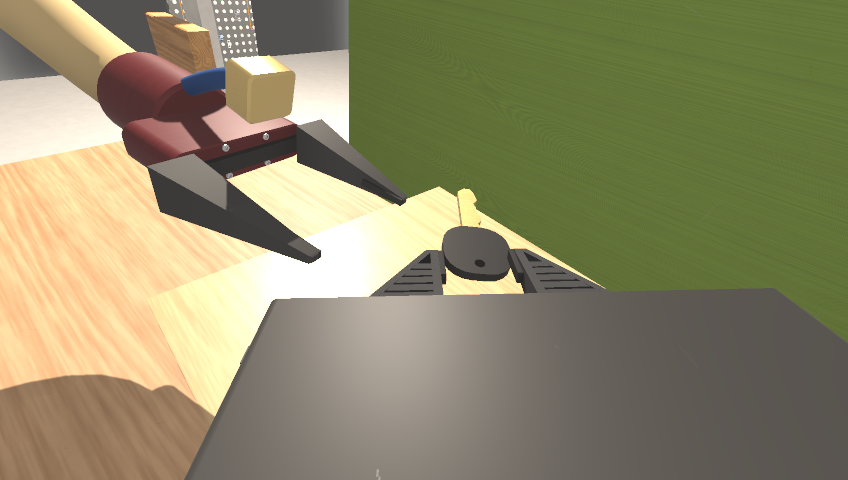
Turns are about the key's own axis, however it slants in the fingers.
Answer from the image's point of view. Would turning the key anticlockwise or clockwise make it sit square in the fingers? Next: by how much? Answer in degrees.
anticlockwise, 8°
